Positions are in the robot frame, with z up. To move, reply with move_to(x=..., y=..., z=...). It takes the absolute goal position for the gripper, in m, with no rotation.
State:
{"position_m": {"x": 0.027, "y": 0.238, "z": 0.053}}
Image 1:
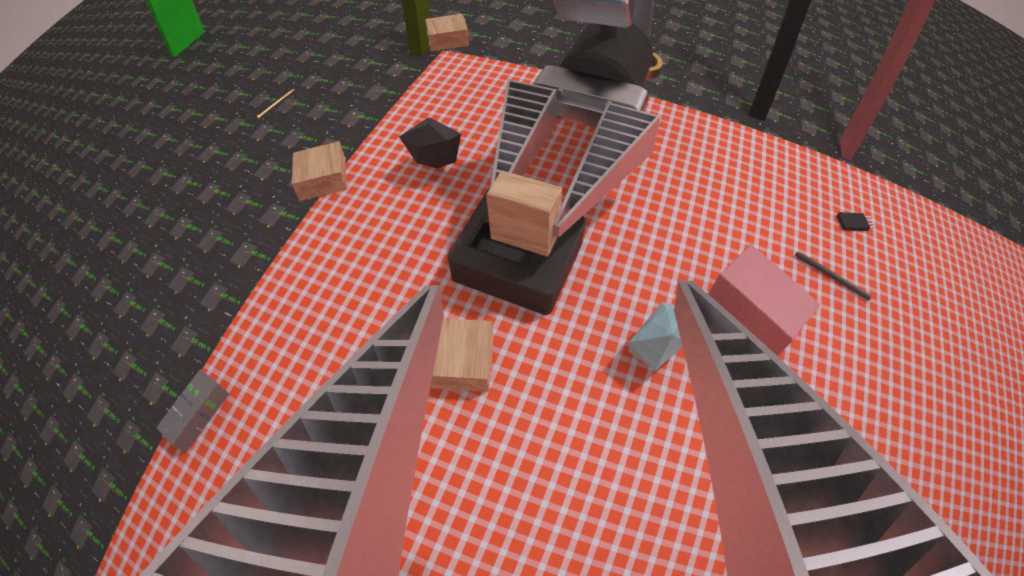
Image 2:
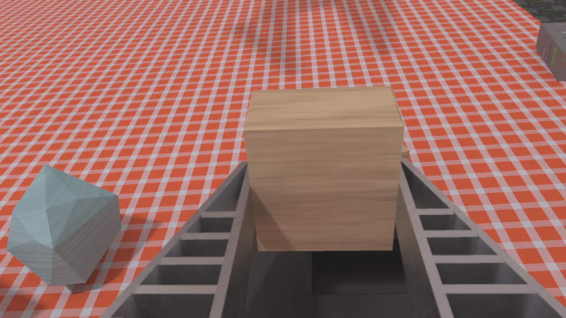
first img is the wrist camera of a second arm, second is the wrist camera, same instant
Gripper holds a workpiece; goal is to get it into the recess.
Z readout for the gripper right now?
0.053
